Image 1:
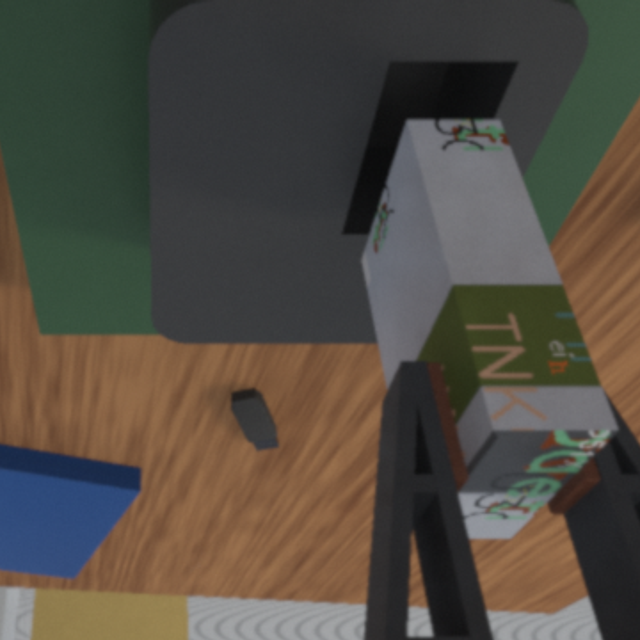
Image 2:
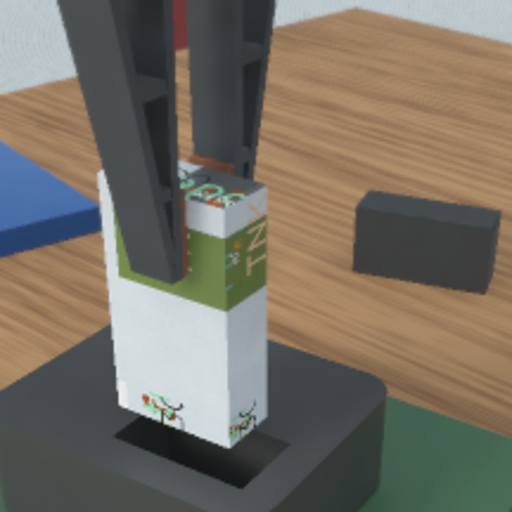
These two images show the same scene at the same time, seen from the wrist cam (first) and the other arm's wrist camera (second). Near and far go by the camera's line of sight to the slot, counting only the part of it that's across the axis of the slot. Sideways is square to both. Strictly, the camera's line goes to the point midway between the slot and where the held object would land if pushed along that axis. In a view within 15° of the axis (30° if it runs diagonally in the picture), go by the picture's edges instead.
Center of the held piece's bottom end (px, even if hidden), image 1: (423, 194)
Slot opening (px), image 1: (420, 157)
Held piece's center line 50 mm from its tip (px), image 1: (474, 380)
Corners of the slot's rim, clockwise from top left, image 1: (389, 61), (519, 61), (443, 234), (341, 234)
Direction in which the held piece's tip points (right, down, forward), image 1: [0.00, -0.85, 0.53]
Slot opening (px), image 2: (201, 440)
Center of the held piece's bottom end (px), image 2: (192, 413)
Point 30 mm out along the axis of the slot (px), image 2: (198, 354)
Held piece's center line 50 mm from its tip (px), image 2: (185, 259)
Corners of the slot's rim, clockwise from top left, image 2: (111, 436), (166, 396), (291, 444), (241, 489)
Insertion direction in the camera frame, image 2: [-0.05, 0.84, 0.54]
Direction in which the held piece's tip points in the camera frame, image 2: [-0.05, 0.84, 0.54]
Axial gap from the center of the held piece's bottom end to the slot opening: 8.5 mm
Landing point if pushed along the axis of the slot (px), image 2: (193, 437)
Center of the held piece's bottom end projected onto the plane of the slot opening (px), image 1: (416, 168)
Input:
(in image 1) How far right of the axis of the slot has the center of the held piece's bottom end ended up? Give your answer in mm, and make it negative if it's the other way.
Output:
-1.4
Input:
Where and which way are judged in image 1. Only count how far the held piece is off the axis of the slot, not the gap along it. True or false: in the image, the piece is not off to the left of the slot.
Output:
False
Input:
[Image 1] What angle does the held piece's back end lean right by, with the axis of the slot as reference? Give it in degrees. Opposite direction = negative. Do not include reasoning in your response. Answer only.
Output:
0
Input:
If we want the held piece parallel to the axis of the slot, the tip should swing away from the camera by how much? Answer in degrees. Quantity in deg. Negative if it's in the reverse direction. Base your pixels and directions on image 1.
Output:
0
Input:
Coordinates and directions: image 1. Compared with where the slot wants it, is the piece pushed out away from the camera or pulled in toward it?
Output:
Pushed out
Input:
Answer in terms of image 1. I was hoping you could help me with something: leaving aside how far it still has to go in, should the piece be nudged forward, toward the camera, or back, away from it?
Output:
forward
